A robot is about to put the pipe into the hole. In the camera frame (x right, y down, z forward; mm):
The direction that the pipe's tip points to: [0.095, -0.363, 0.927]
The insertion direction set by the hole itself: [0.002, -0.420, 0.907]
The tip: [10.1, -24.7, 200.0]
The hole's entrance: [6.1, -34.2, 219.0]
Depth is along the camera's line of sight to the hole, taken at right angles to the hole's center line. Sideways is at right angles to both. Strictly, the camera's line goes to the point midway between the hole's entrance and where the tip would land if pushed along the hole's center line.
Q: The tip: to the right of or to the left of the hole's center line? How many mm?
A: right, 4 mm
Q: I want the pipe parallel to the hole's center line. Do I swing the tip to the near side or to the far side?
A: near side
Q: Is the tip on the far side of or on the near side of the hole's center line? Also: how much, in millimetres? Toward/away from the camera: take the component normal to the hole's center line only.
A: far side, 1 mm
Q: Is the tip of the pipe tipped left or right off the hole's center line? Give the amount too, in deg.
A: right, 5 degrees
